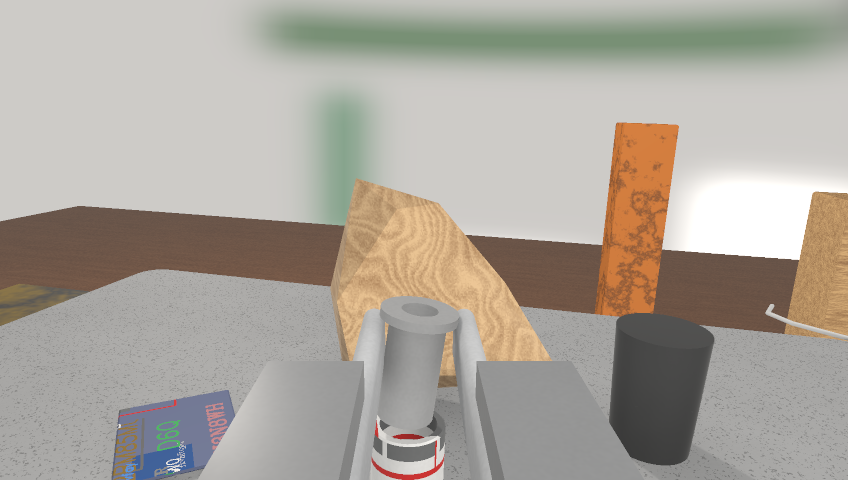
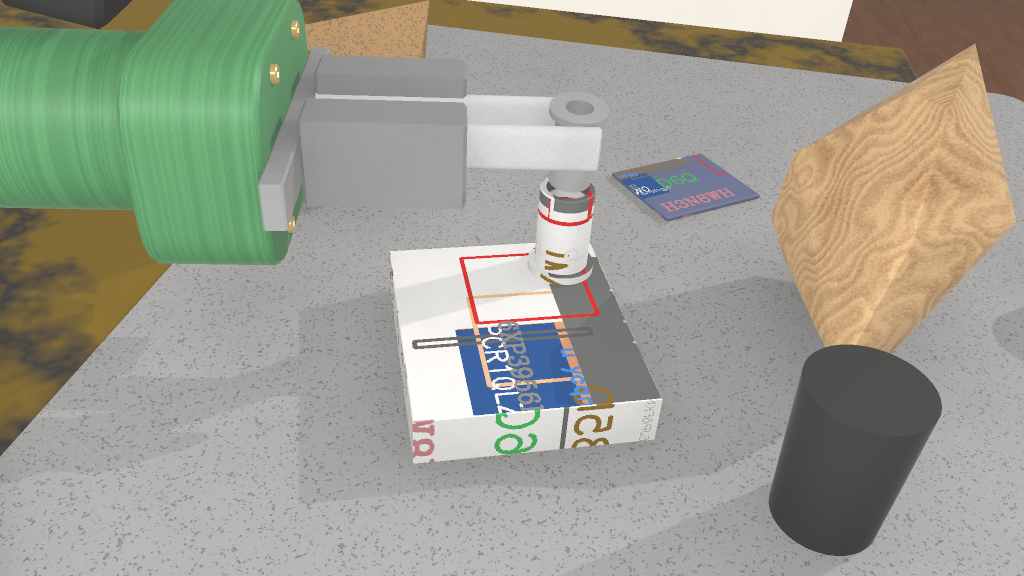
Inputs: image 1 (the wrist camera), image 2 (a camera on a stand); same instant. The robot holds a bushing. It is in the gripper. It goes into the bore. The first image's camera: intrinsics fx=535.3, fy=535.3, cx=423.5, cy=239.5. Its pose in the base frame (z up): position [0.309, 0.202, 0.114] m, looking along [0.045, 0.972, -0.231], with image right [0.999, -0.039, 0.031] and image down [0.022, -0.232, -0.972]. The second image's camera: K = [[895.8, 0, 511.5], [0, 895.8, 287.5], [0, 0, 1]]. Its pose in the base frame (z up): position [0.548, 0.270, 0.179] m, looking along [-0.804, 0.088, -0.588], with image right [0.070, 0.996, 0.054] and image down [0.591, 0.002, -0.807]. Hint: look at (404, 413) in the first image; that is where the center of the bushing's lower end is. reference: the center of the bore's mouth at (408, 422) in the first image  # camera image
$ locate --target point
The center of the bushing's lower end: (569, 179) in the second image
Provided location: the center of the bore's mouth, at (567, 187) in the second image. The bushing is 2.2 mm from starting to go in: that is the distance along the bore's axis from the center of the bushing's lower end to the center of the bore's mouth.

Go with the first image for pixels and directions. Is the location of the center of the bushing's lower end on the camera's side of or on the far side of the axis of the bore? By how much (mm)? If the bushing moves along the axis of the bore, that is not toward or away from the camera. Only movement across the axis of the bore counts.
0.3 mm to the far side
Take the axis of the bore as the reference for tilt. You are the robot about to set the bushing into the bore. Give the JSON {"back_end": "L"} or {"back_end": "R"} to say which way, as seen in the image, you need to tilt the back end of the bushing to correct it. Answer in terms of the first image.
{"back_end": "L"}
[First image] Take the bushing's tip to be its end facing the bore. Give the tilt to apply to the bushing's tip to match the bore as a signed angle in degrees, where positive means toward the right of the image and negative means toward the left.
+6°
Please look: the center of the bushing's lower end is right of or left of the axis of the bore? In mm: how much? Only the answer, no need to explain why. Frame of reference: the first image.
0.9 mm left
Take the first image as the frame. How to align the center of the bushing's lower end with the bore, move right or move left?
right
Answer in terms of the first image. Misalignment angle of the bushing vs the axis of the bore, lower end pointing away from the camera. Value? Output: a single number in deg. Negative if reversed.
-1
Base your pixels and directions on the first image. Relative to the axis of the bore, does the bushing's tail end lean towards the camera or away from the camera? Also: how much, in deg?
1° away
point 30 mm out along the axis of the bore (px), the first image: (411, 298)
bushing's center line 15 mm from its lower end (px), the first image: (413, 352)
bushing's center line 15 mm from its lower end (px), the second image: (575, 137)
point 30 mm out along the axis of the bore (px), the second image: (577, 95)
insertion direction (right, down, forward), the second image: [-0.05, 0.81, 0.59]
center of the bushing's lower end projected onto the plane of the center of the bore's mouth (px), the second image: (568, 186)
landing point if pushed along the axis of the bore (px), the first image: (404, 422)
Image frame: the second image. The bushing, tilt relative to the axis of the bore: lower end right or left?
left
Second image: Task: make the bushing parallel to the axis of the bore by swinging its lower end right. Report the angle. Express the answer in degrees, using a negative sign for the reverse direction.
+2
